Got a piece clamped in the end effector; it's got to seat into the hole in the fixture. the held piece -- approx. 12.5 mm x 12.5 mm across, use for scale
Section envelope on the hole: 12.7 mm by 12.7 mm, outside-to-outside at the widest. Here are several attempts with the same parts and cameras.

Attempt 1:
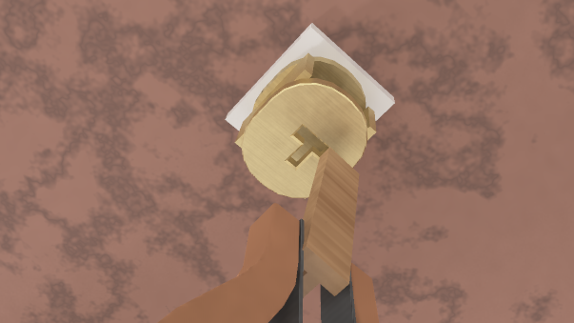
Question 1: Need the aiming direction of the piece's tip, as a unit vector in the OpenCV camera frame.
[0.09, -0.33, 0.94]

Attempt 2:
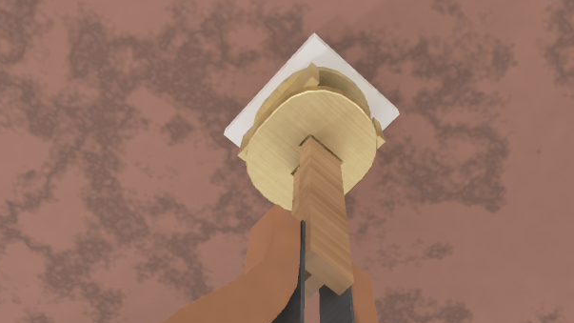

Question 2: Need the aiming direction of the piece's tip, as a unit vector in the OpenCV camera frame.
[-0.02, -0.38, 0.92]

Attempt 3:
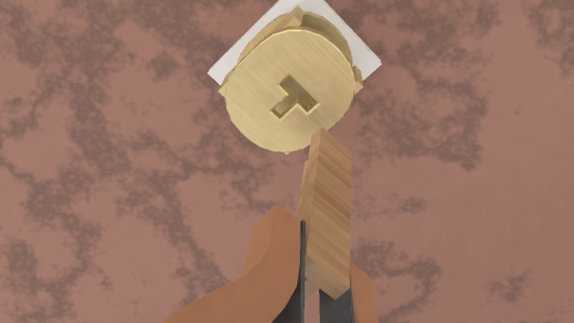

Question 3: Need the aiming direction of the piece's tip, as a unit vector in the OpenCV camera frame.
[0.05, -0.45, 0.89]

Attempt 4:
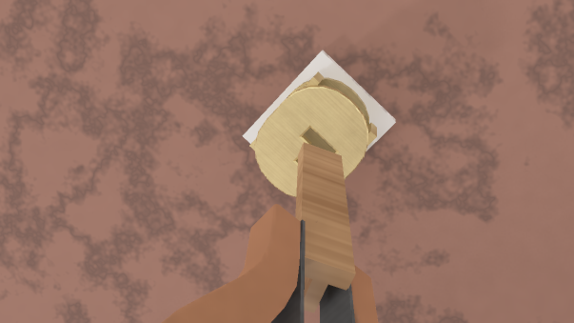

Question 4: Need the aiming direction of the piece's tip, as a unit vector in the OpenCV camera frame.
[-0.02, -0.38, 0.92]

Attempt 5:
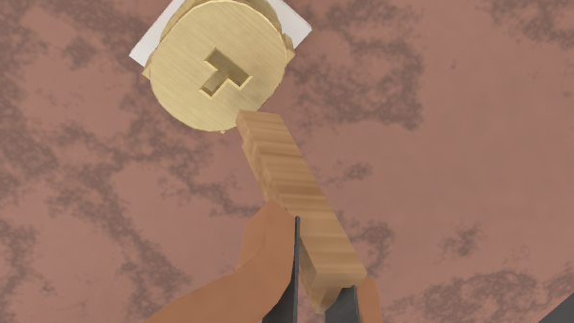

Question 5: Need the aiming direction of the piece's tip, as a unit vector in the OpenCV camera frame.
[-0.35, -0.58, 0.74]
